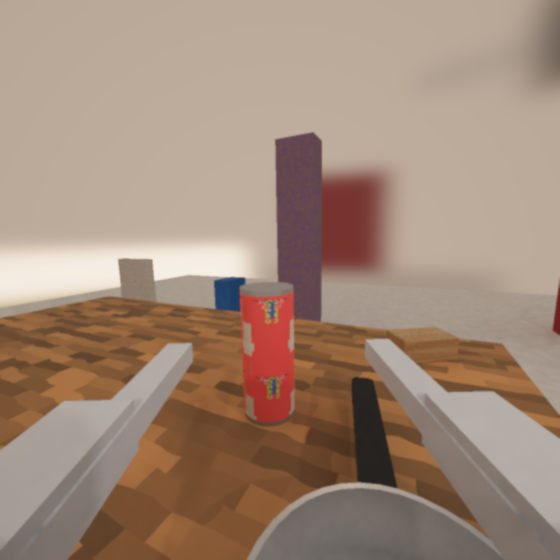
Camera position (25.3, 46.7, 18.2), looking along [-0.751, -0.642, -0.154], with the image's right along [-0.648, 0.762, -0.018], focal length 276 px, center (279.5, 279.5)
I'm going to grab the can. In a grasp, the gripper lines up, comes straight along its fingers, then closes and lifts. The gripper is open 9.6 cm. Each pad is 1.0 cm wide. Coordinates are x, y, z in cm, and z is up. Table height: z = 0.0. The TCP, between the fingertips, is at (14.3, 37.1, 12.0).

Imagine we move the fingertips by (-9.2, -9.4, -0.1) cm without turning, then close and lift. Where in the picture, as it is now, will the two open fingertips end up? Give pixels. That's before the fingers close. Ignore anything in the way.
(220, 300) and (314, 298)

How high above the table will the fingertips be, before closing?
11.9 cm

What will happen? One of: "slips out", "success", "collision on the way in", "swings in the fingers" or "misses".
success

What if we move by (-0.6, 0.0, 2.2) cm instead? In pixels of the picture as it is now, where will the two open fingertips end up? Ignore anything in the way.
(199, 311) and (370, 307)

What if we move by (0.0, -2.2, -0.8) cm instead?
(173, 355) and (329, 351)

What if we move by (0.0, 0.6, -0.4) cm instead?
(199, 361) and (374, 357)

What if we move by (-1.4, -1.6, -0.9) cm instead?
(199, 352) and (349, 348)
